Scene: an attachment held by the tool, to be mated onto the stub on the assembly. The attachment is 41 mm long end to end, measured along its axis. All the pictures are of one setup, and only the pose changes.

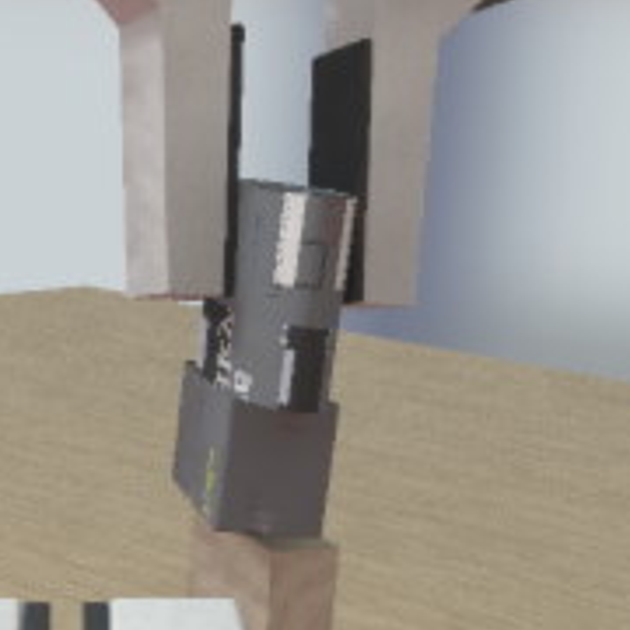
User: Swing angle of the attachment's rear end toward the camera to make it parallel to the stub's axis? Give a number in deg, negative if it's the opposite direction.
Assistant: 2
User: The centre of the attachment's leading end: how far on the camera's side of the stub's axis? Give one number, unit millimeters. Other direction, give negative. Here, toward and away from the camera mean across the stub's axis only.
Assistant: 4.4
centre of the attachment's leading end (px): (241, 507)
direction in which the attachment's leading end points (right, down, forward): [-0.10, 0.96, 0.26]
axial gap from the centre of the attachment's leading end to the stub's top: 3.3 mm

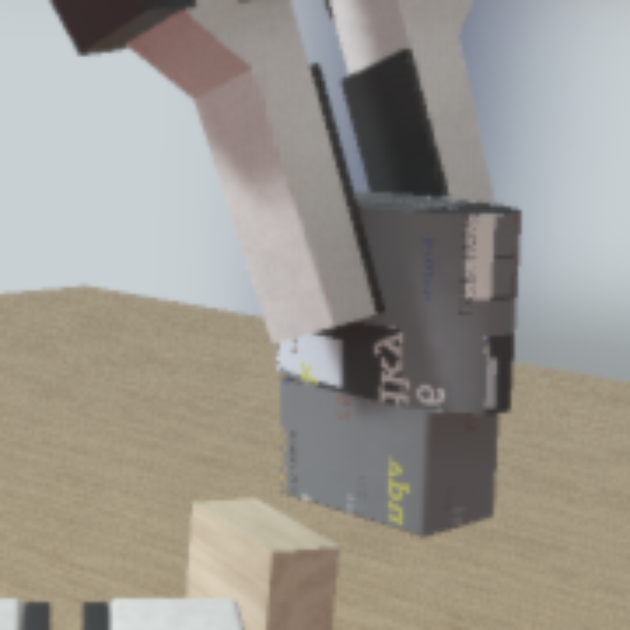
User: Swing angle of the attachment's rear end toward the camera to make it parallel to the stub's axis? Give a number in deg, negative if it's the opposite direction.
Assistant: -2
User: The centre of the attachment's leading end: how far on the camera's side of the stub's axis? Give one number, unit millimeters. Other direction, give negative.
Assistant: -9.8
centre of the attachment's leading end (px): (383, 504)
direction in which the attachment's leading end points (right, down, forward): [0.03, 0.95, 0.32]
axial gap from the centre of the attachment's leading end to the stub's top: 1.5 mm

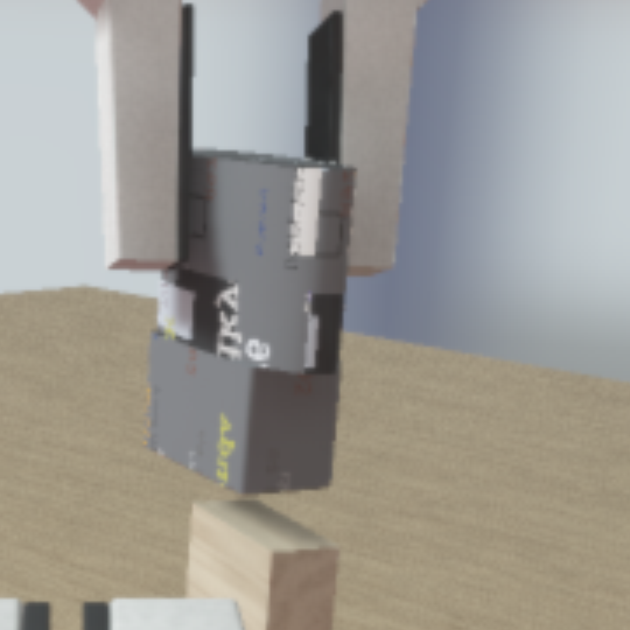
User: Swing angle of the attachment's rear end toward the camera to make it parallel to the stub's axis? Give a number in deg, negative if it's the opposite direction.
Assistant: 0
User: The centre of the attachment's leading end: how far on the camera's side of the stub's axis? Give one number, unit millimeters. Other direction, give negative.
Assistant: -5.9
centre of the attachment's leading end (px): (233, 466)
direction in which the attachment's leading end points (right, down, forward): [-0.04, 0.96, 0.29]
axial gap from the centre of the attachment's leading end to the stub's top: 6.0 mm
